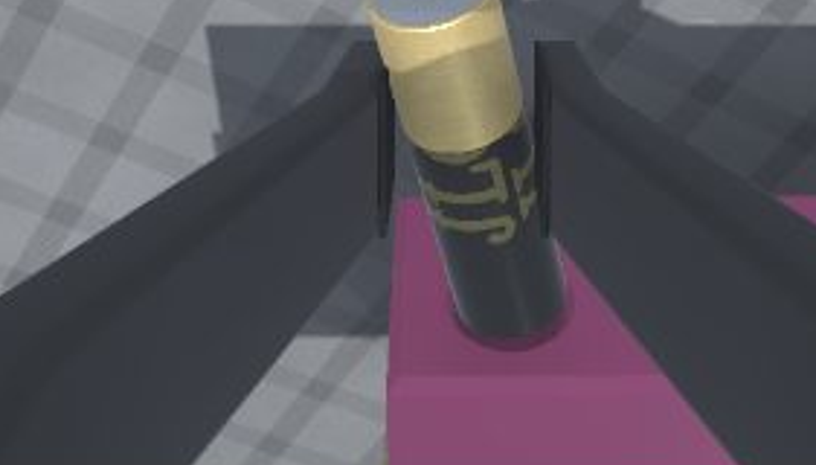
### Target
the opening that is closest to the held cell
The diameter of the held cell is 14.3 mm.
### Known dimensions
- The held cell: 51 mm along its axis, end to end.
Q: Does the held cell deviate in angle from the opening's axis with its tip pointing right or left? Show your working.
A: Tip at (511, 296)
30 mm back along its center line: (466, 124)
If it were straight, that would be at (516, 120)
The difference has a component of 50.7 px left
At about 8.59 px/mm, that's 50.7 / 8.59 = 5.9 mm
Its tail end leans asin(5.9 / 30) = 11° that way, so its tip points right
=> Right
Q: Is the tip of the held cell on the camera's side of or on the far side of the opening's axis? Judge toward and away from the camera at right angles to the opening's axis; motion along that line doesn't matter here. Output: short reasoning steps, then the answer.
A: Tip at (511, 296), opening at (510, 300)
Gap along the axis ≈ 6.4 mm
Pushed straight in, it lands at (510, 330)
Its miss has a component of 29.2 px towards the camera
Scale that way ≈ 5.88 px/mm
Offset = 29.2 / 5.88 = 5.0 mm
=> Camera's side
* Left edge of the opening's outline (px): (452, 299)
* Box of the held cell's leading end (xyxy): [457, 254, 566, 341]
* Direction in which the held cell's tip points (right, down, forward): [0.19, 0.80, 0.56]
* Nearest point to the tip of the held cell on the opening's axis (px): (511, 267)
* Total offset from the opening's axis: 5.0 mm
